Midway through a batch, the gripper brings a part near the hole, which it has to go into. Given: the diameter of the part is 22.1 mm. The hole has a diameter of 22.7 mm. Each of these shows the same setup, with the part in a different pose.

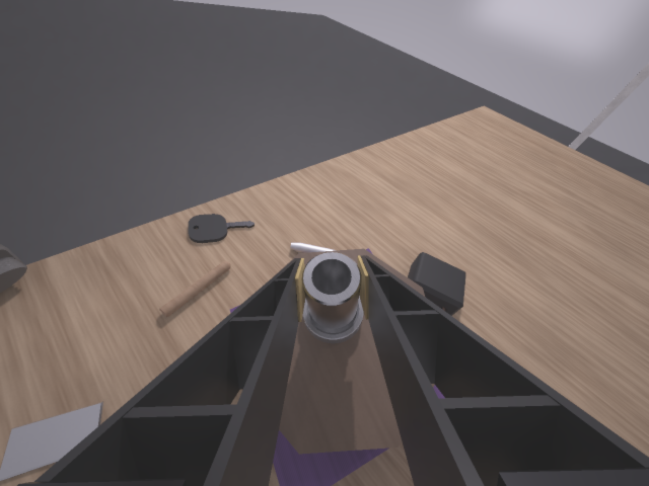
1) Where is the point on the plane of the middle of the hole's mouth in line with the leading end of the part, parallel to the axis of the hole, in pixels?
[333, 307]

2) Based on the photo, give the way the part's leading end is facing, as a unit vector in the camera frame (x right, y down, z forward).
[0.04, 0.57, 0.82]

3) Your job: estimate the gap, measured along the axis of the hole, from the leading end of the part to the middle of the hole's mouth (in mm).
4.3 mm

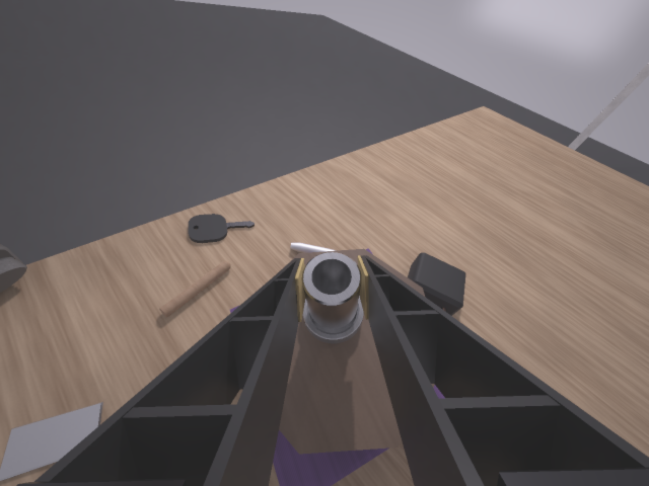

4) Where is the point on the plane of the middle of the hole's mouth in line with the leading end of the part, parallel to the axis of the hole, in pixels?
[332, 307]

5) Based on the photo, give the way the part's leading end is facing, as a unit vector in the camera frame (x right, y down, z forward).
[0.04, 0.57, 0.82]

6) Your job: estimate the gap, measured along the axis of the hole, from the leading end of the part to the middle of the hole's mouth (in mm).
4.4 mm

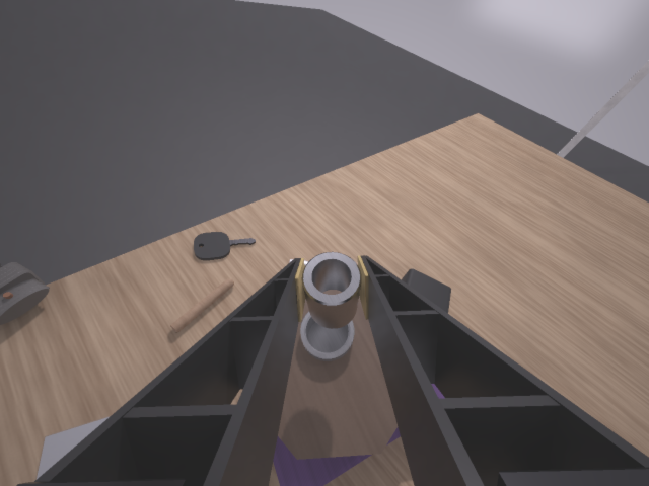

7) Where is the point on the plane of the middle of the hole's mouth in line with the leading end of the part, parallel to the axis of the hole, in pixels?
[333, 322]

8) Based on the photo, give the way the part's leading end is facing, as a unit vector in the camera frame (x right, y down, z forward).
[0.04, 0.57, 0.82]

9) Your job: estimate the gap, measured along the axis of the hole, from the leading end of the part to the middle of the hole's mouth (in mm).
26.4 mm

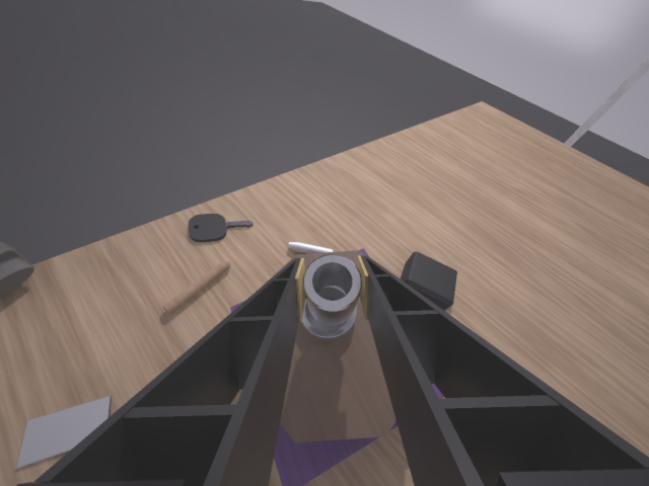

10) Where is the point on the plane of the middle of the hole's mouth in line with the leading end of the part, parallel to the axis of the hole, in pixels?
[331, 308]

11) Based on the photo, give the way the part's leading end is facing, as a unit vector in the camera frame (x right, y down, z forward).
[0.02, 0.46, 0.89]

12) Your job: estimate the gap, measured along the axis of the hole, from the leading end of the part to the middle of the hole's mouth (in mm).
10.8 mm
